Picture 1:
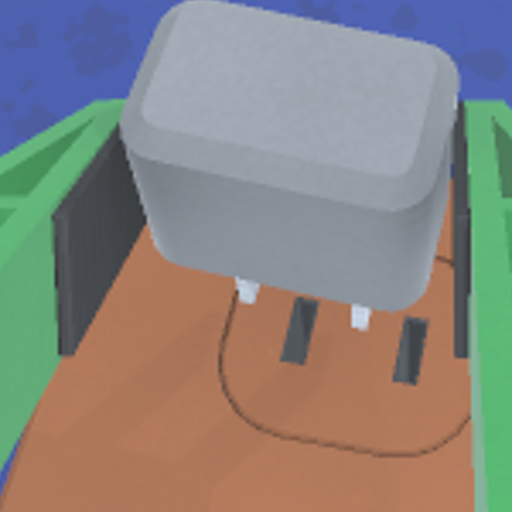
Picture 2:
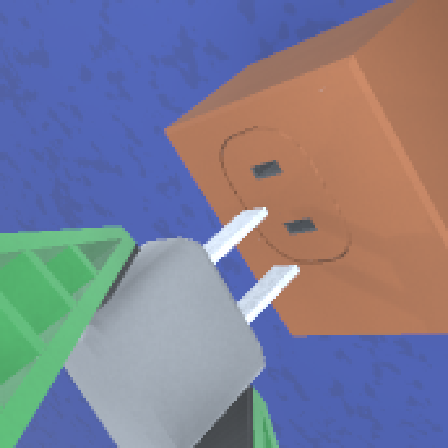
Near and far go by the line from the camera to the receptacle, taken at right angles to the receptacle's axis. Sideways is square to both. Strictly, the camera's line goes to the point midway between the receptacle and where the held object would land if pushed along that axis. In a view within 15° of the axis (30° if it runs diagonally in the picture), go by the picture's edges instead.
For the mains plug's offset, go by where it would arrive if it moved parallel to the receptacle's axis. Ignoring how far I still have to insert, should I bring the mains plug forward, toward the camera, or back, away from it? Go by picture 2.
I should bring it forward.
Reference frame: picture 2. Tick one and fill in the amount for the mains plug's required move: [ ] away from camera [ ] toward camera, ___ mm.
Toward camera, 4.7 mm
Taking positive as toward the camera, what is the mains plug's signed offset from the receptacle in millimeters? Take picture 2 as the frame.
-4.7 mm
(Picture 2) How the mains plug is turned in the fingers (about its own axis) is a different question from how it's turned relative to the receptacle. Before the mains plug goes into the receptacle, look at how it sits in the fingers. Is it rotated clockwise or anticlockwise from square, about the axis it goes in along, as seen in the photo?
It's rotated clockwise from square.
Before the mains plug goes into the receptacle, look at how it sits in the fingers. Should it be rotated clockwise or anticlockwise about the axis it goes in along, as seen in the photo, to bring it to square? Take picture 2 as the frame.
It should be rotated anticlockwise.
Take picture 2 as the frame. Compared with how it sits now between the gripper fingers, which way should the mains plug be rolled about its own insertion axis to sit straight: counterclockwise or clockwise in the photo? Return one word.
counterclockwise
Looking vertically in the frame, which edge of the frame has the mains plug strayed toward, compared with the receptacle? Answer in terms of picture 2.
The bottom edge
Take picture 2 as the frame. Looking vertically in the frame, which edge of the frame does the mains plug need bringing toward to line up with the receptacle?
The top edge
